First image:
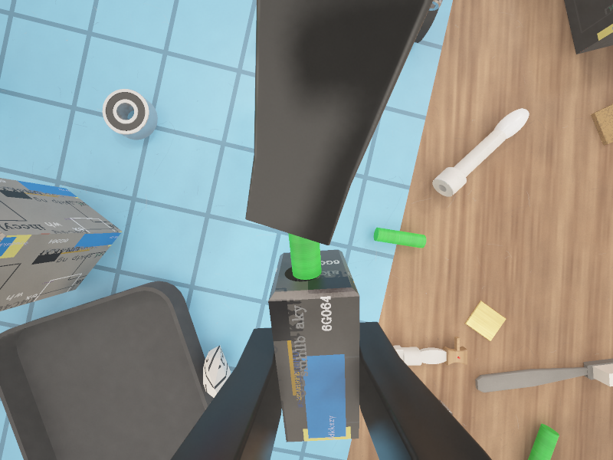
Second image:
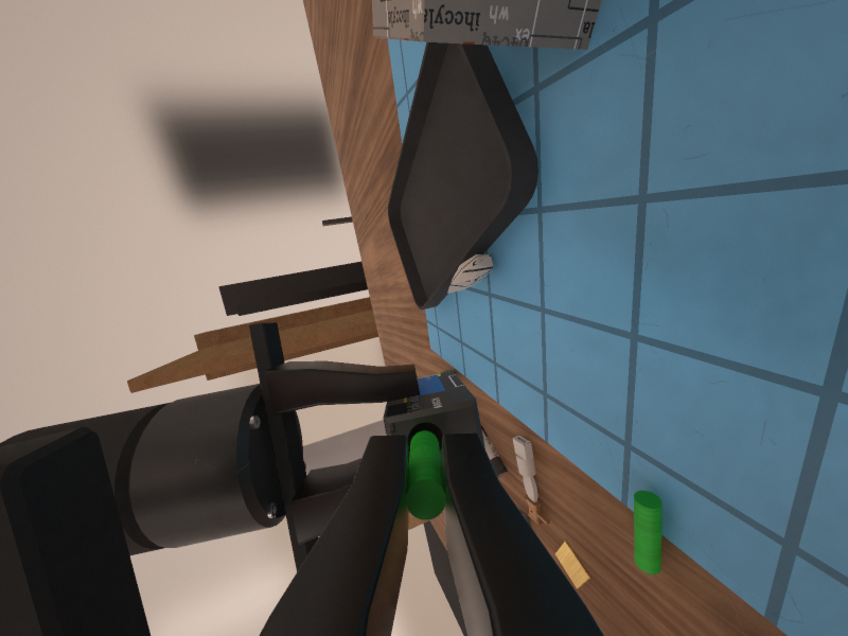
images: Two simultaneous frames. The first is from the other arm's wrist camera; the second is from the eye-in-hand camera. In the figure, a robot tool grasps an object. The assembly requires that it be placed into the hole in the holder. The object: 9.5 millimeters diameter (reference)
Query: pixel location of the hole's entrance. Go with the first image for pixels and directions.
(303, 272)

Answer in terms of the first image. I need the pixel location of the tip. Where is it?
(307, 271)

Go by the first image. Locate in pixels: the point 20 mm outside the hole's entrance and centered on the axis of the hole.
(298, 213)

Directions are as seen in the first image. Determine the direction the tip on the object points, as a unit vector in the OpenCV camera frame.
[0.08, 0.94, 0.33]

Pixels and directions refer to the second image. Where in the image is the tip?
(424, 444)

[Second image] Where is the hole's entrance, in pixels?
(425, 440)

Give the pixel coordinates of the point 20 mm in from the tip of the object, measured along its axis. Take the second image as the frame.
(425, 472)

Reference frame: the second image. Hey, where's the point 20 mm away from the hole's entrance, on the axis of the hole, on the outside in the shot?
(429, 467)

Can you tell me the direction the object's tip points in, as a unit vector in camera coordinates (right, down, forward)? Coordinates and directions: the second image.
[-0.01, 0.00, 1.00]

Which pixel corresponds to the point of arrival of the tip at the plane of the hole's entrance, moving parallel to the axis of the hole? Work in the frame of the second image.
(424, 444)

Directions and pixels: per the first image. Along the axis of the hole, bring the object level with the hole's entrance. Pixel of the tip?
(307, 272)

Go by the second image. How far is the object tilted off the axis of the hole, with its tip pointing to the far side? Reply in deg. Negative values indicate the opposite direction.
0.7

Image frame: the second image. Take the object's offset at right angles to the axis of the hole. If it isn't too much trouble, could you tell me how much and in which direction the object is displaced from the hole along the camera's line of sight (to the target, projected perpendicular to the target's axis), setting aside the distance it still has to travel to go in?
1.3 mm away from the camera

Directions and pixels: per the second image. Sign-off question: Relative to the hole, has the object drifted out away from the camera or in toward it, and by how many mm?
Out away from the camera, 1.3 mm
